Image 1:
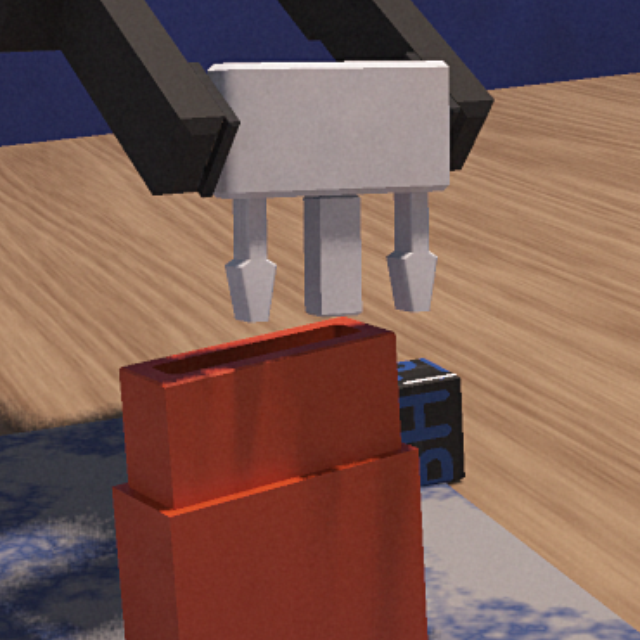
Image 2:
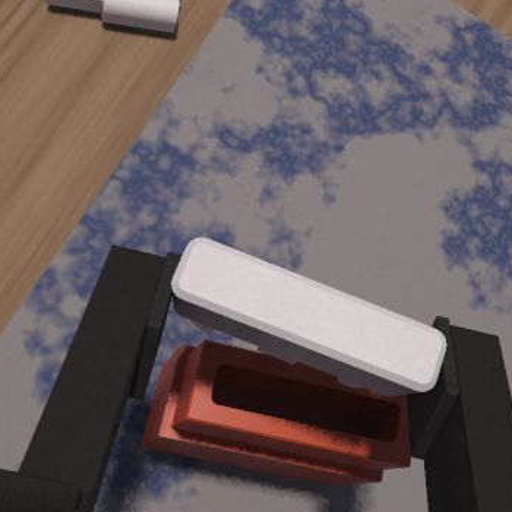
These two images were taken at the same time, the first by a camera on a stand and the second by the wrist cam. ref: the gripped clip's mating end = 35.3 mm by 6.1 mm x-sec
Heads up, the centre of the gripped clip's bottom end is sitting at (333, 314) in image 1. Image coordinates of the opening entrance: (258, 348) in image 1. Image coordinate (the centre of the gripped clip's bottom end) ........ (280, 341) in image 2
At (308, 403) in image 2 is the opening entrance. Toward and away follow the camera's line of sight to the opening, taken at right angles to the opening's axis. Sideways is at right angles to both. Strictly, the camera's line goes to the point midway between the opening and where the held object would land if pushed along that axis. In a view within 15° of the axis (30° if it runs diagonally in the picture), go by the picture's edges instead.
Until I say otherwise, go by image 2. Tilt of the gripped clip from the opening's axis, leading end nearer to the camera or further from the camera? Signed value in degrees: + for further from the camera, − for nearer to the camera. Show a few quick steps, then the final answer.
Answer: If it were straight, the gripped clip would be seen about 17° from end-on
It's seen about 8° from end-on
Its tail end leans 17 - 8 = 9° nearer to the camera, so its leading end points further from the camera
Answer: 9
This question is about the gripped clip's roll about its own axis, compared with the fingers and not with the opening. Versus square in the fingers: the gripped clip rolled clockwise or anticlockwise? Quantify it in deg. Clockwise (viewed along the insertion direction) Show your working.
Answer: Across its leading end, its midline runs from (199, 310) to (360, 373)
Square in the fingers, that would run from (195, 322) to (363, 360)
So it's rolled about 9° clockwise
Answer: Clockwise, 9°
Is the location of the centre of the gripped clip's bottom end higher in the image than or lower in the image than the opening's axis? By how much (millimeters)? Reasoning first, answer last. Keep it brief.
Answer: Leading end at (280, 341), opening at (308, 403)
Gap along the axis ≈ 5.5 mm
Pushed straight in, it lands at (273, 346)
Its miss has a component of 66.9 px toward the top of the picture
Scale that way ≈ 5.42 px/mm
Offset = 66.9 / 5.42 = 12.3 mm
Answer: Higher, 12.3 mm
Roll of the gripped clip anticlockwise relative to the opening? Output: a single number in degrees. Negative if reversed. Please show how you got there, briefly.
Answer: Across its leading end, its midline runs from (199, 310) to (360, 373)
Matched to the opening, that would run from (195, 323) to (363, 360)
So it's rolled about 9° clockwise
Answer: -9
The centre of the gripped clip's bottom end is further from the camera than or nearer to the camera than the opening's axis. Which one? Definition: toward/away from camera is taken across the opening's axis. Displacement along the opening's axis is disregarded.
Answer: Nearer
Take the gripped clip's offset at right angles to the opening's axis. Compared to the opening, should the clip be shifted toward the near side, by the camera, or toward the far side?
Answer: Toward the far side, 1.4 mm.
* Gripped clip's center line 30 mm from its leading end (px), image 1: (330, 125)
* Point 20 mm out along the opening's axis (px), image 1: (250, 226)
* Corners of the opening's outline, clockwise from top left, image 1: (148, 366), (338, 323), (364, 331), (172, 376)
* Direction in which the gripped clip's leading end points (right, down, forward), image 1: [0.02, 1.00, 0.07]
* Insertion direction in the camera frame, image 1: [0.08, 0.97, 0.21]
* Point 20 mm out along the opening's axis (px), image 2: (342, 391)
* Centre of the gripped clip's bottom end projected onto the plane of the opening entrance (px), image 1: (335, 348)
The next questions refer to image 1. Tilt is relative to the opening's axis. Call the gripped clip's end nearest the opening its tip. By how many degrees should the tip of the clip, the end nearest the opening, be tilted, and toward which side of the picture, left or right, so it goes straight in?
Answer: 3° to the right
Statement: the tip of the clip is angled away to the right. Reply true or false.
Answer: false
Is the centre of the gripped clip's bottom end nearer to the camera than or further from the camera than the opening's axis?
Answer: Nearer
